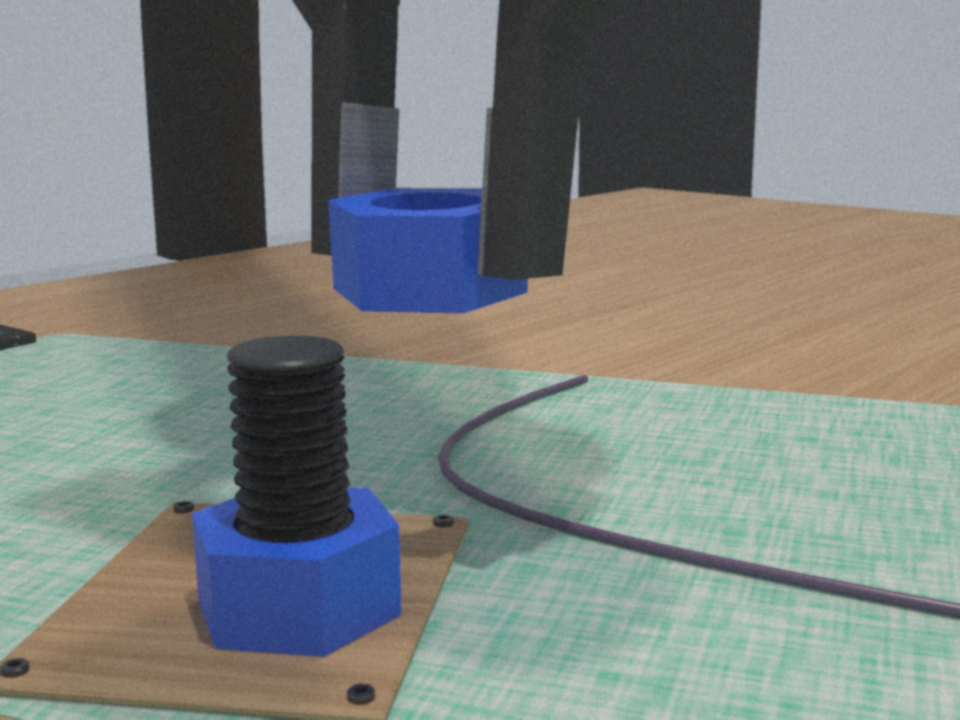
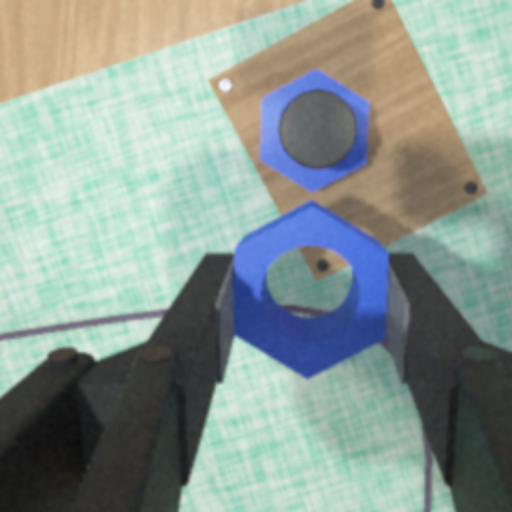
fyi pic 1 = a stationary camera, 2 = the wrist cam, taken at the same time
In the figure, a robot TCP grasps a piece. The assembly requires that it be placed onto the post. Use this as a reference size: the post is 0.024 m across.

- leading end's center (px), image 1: (429, 291)
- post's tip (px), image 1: (285, 348)
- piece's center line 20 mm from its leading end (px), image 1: (426, 202)
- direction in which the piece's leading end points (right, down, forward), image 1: [0.02, 0.96, 0.29]
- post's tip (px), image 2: (318, 129)
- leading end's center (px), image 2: (309, 275)
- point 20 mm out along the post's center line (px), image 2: (321, 127)
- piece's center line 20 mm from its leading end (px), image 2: (310, 293)
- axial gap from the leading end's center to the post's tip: 4.6 mm
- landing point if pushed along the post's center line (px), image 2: (309, 271)
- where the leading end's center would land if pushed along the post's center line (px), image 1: (429, 311)
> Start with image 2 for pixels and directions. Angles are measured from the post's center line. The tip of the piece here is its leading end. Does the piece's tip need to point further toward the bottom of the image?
No
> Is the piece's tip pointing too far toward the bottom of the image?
Yes
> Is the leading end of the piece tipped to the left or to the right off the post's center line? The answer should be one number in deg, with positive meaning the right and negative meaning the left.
0.7
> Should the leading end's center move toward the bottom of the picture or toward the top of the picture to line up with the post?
up
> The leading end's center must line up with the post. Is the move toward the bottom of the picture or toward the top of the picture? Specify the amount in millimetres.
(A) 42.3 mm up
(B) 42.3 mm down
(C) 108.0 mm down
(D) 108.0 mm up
A
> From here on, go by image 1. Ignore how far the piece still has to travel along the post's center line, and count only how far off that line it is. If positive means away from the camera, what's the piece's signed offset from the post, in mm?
+29.3 mm
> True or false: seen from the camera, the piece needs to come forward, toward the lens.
True
